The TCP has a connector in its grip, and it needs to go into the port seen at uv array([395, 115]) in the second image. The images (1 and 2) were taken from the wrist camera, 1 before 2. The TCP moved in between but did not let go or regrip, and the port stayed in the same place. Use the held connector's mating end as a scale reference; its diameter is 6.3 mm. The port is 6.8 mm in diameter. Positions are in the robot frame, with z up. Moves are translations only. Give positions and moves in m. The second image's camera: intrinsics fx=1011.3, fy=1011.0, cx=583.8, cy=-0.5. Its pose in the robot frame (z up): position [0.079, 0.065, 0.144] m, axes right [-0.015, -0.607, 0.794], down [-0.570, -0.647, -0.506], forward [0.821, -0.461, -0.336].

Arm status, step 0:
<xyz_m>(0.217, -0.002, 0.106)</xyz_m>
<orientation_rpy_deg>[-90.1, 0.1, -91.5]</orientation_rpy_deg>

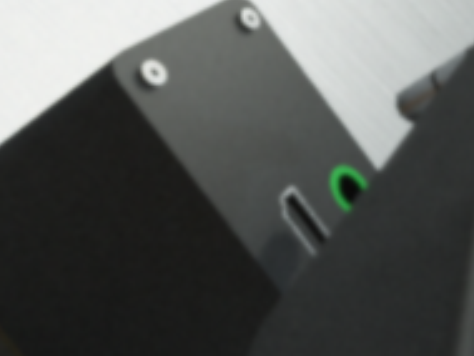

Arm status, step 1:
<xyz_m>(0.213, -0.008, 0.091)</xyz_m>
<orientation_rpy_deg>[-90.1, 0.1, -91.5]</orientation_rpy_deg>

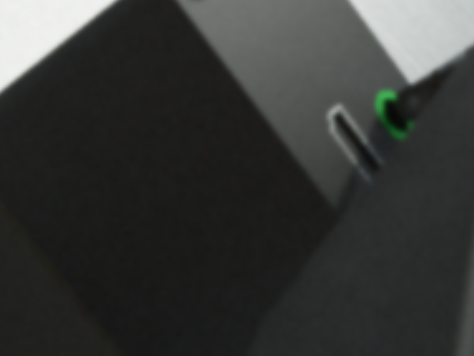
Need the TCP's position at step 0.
(0.217, -0.002, 0.106)

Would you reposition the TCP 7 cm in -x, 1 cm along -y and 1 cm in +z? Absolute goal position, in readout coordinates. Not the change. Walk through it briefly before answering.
Now at (0.213, -0.008, 0.091)
Move by (-0.070, -0.010, 0.010)
x: 0.213 - 0.070 = 0.143
y: -0.008 - 0.010 = -0.018
z: 0.091 + 0.010 = 0.101
Answer: (0.143, -0.018, 0.101)

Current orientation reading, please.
[-90.1, 0.1, -91.5]
